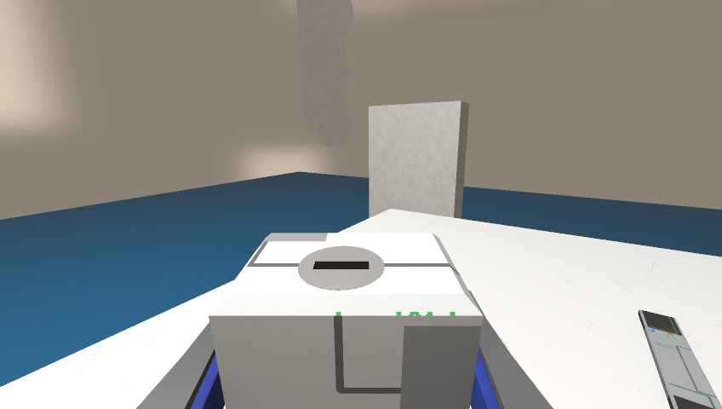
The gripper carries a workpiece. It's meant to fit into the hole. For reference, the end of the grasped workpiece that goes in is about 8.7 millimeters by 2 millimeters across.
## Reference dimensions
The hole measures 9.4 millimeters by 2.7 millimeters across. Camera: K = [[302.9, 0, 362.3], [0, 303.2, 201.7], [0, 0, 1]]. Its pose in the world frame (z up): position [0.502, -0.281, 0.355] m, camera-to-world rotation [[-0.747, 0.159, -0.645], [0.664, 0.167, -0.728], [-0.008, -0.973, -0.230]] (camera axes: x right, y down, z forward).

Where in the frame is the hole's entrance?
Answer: (341, 265)
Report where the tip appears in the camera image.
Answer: (336, 145)
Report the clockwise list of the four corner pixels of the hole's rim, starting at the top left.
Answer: (315, 261), (368, 261), (369, 269), (312, 269)
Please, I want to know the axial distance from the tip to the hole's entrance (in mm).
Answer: 20
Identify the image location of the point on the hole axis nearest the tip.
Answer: (338, 144)
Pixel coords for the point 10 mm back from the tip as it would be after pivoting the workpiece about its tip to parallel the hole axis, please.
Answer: (334, 70)
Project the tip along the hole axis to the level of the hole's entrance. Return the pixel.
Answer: (339, 271)
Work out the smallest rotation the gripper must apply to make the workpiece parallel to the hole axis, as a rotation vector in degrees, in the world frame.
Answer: [0, 0, 0]
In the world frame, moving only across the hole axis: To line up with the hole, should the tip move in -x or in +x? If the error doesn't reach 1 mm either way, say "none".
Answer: -x
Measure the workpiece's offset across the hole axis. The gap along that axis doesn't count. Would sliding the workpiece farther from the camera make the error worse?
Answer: No
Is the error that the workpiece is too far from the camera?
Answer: No
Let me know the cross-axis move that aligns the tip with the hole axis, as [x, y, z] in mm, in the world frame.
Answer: [-1.5, -1.4, 0.2]
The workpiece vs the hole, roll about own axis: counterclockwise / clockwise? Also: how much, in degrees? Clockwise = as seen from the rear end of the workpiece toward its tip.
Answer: 8° counterclockwise
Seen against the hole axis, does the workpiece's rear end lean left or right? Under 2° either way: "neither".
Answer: neither
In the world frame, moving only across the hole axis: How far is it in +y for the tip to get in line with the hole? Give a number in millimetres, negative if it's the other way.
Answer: -1
